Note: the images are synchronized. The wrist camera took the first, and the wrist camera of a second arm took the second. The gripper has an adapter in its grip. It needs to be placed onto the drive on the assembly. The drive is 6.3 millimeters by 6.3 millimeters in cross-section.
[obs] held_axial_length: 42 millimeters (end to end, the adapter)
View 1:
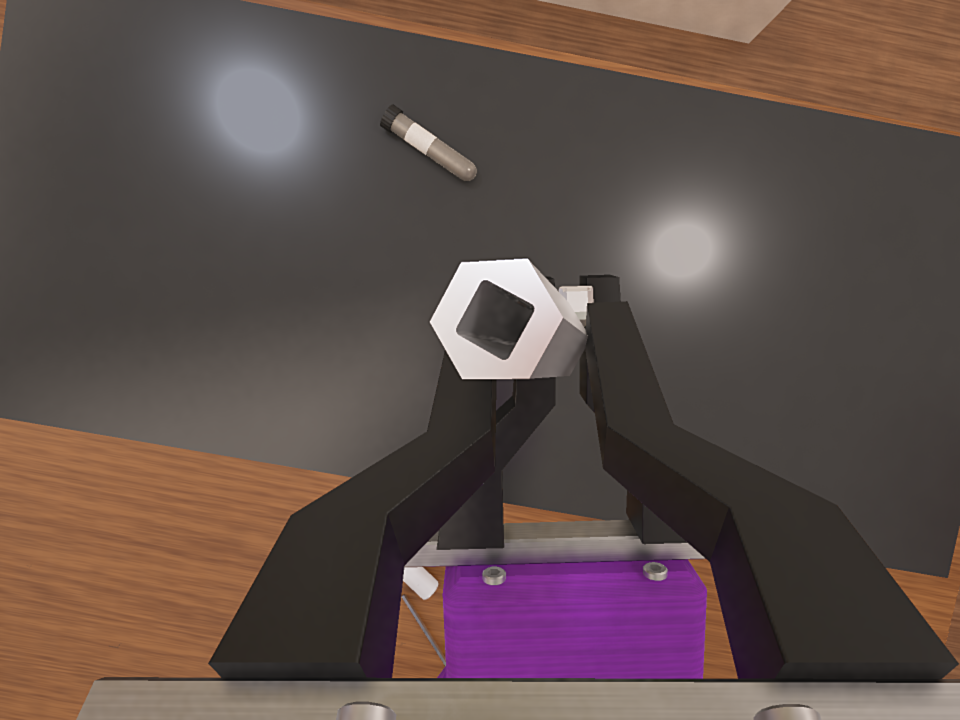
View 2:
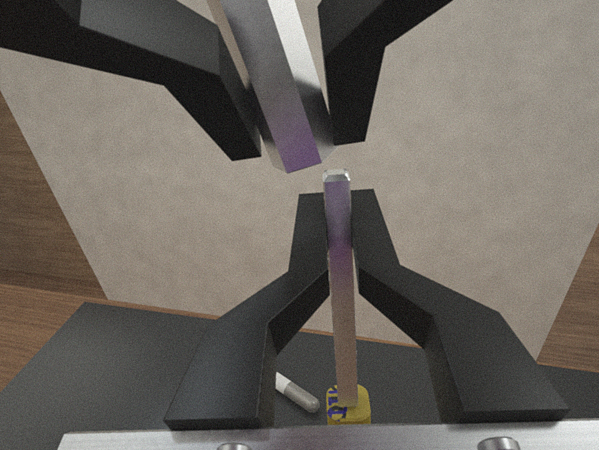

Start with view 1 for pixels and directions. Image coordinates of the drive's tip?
[577, 301]
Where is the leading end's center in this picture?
[548, 339]
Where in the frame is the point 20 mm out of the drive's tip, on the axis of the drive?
[597, 275]
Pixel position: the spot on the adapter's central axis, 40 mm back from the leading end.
[498, 321]
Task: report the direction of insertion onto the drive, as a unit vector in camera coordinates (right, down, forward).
[0.01, 0.10, 0.99]
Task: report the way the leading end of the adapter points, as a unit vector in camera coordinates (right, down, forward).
[0.25, 0.02, 0.97]
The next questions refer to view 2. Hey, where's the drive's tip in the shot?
[335, 171]
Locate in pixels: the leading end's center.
[305, 157]
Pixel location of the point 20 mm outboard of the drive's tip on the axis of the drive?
[330, 81]
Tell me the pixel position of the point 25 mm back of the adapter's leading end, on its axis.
[261, 32]
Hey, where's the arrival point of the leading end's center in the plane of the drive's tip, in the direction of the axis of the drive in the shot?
[308, 185]
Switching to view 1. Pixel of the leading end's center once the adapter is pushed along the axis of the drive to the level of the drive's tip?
[545, 344]
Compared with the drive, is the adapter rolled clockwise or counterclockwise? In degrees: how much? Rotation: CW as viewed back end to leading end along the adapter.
clockwise, 32°
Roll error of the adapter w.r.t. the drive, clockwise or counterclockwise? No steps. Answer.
clockwise
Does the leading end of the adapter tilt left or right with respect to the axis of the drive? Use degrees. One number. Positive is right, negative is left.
14
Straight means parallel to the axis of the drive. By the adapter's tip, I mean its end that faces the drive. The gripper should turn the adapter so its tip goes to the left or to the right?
So the tip goes to the left.
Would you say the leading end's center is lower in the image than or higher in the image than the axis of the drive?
lower
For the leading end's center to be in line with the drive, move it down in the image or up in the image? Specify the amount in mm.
up, 8 mm
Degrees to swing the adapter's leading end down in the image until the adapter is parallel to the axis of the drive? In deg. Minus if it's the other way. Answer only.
5
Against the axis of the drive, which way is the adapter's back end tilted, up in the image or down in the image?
down
